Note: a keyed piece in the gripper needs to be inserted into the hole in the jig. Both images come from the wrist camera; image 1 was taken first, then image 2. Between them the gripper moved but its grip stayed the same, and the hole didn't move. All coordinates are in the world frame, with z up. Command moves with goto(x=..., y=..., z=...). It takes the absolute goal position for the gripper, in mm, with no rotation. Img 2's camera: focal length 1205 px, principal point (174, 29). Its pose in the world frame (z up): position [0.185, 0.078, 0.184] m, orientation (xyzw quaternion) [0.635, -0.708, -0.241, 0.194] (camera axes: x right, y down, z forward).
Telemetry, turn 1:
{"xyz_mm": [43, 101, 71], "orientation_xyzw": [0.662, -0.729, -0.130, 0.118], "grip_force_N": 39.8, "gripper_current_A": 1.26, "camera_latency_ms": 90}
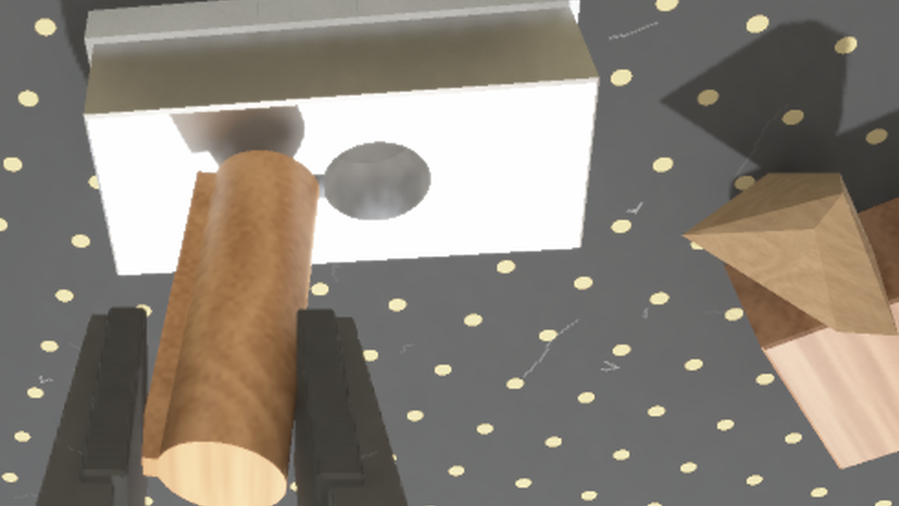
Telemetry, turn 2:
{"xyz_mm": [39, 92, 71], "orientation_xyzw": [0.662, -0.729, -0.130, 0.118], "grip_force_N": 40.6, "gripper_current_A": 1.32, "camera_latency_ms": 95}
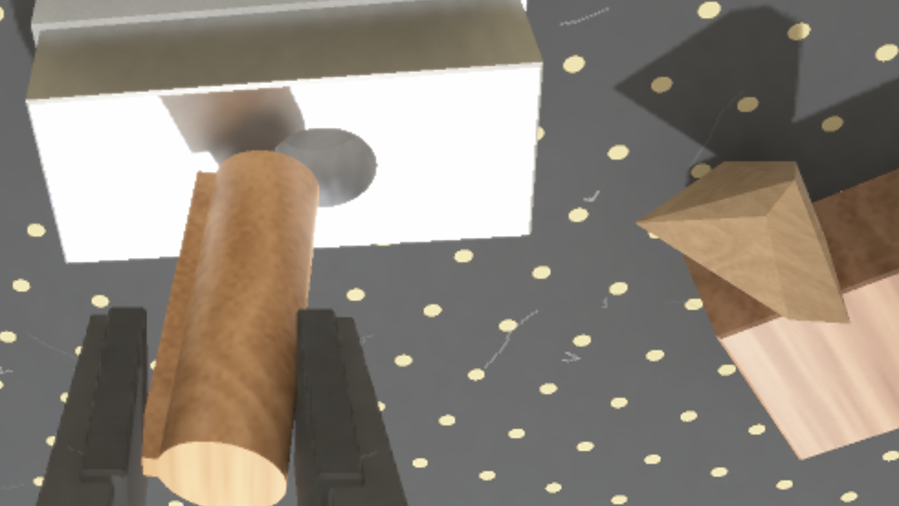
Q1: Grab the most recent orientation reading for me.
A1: [0.662, -0.729, -0.130, 0.118]
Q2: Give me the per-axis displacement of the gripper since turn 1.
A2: [-4, -9, 0]
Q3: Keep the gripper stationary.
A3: goto(x=39, y=92, z=71)
